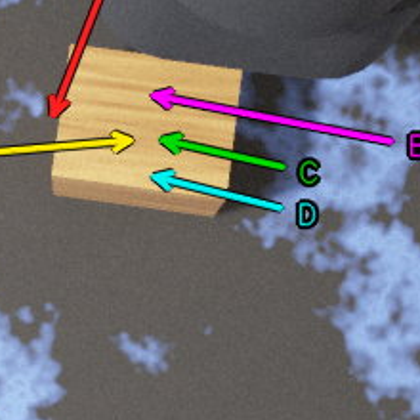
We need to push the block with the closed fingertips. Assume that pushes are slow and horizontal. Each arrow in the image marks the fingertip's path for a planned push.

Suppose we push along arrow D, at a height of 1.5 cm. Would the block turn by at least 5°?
Yes.

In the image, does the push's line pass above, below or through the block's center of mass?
Below it

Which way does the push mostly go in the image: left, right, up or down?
left

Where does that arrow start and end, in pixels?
From [280, 207] to [155, 176]
